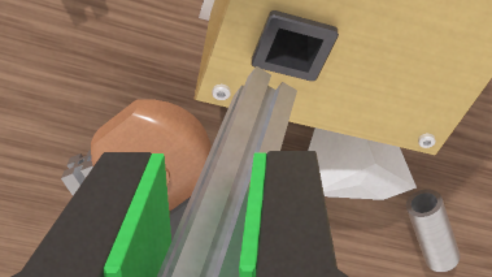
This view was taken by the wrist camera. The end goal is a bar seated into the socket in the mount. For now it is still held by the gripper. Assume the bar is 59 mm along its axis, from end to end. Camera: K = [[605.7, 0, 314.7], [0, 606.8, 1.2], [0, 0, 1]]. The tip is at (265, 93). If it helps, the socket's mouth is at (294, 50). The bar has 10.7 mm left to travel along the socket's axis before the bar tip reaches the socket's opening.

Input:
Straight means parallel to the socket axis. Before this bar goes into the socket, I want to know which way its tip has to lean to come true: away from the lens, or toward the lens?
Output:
Toward the lens
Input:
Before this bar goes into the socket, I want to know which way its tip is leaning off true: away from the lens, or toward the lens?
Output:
Away from the lens
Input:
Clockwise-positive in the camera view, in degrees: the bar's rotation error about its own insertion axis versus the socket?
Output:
12°
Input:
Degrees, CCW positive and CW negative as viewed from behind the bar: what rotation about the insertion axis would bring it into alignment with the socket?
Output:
12°
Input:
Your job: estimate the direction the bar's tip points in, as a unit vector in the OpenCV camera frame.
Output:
[0.16, -0.51, 0.85]
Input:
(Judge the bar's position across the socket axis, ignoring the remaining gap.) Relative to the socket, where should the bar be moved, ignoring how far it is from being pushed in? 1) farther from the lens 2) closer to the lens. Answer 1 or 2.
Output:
2
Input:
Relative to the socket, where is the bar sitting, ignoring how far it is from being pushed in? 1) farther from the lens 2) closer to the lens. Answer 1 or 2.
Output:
1
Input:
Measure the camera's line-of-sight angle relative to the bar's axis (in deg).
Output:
42
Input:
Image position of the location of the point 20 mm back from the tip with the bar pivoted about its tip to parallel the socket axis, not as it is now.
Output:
(260, 171)
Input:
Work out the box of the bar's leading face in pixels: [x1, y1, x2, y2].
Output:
[233, 65, 297, 118]
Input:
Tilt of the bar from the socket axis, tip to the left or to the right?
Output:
right
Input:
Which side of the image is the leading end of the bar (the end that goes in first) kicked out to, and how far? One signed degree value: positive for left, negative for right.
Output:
-11°
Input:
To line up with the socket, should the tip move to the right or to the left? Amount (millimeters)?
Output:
5.8 mm right
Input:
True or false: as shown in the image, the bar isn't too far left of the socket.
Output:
False
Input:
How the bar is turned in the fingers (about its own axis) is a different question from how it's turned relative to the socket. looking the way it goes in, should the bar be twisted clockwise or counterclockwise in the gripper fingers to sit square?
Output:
counterclockwise
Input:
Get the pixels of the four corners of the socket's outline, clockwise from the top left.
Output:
(278, 27), (324, 39), (308, 72), (264, 61)
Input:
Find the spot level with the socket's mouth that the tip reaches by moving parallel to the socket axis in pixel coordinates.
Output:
(267, 58)
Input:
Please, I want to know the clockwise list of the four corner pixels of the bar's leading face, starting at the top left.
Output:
(256, 65), (297, 90), (273, 118), (233, 95)
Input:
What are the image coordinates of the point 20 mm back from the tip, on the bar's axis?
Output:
(240, 163)
